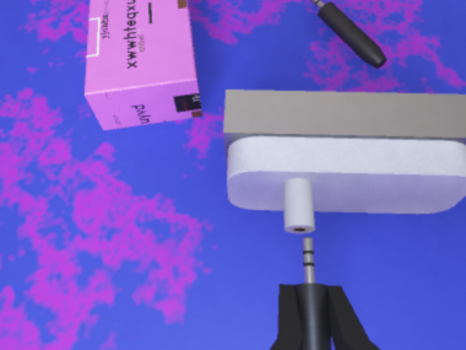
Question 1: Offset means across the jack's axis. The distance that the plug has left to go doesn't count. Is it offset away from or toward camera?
Away
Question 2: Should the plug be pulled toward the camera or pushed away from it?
pulled
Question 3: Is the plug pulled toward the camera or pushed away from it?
pushed
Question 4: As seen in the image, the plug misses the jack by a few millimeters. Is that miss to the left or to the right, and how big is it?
To the right, 2.3 mm
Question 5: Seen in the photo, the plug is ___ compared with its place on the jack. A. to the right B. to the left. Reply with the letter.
A
